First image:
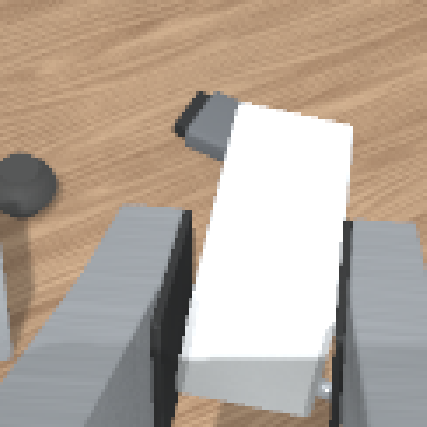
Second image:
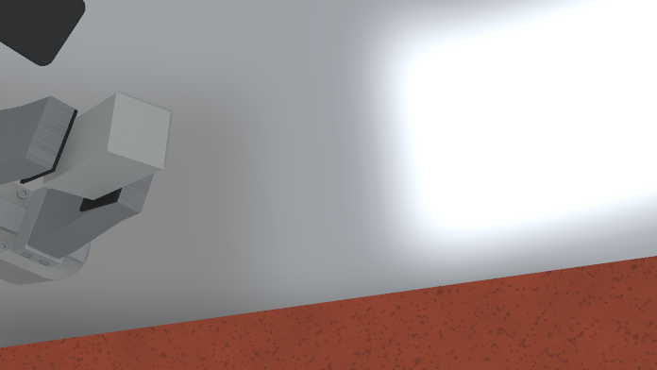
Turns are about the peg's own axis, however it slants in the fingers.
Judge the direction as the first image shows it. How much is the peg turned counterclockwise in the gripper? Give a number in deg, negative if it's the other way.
-10
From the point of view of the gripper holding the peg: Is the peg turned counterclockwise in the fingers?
no
